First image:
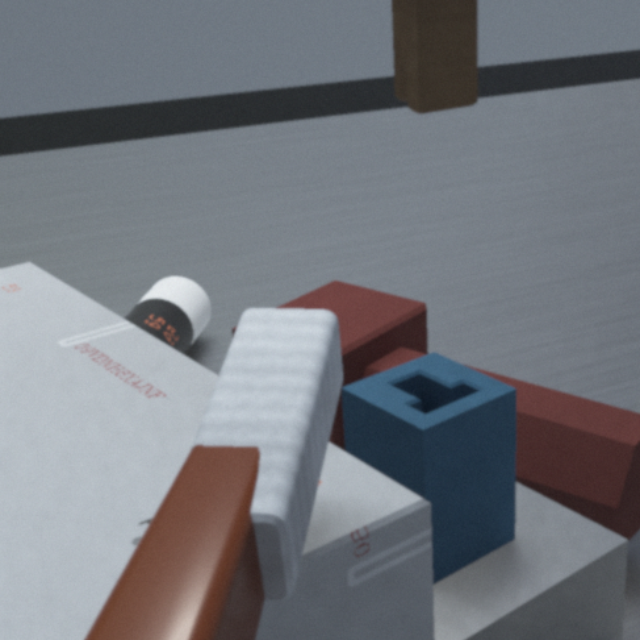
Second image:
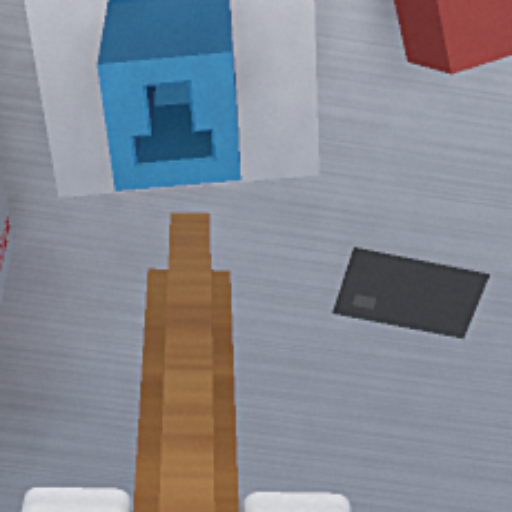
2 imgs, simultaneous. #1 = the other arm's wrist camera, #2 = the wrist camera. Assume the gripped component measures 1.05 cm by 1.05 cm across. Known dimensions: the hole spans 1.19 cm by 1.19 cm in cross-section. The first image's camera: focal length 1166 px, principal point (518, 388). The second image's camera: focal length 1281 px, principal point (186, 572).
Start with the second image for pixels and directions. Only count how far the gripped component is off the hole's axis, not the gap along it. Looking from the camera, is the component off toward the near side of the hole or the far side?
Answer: Near side
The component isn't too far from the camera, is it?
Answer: No, it isn't.
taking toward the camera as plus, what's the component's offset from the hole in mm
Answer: +3 mm
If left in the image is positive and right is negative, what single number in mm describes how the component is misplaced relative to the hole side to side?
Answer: -3 mm
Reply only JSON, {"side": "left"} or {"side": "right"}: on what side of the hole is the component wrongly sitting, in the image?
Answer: {"side": "right"}
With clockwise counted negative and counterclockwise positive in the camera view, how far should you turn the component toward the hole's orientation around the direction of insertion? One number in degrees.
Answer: +7°
